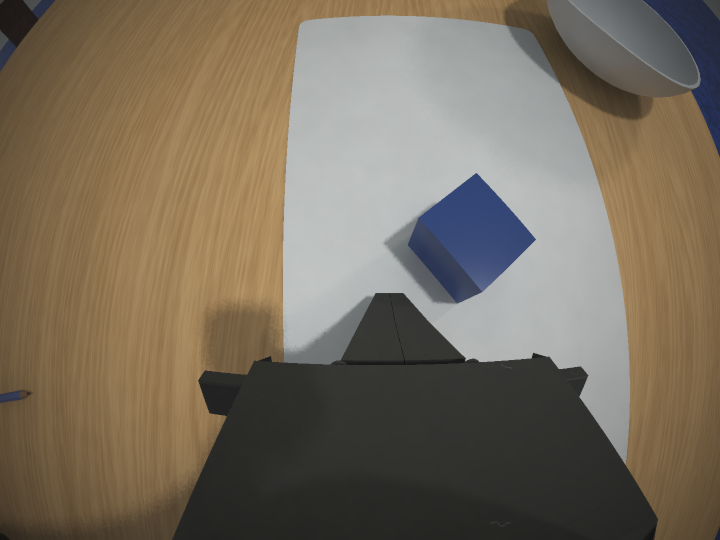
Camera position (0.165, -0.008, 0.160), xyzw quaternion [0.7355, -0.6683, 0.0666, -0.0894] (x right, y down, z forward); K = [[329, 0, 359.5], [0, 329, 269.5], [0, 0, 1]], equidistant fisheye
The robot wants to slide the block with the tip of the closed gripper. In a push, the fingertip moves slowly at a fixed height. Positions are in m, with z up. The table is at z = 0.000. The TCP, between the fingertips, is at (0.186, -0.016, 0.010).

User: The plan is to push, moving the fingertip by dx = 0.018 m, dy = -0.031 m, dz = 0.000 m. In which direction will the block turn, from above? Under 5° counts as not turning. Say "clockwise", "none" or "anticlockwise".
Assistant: anticlockwise
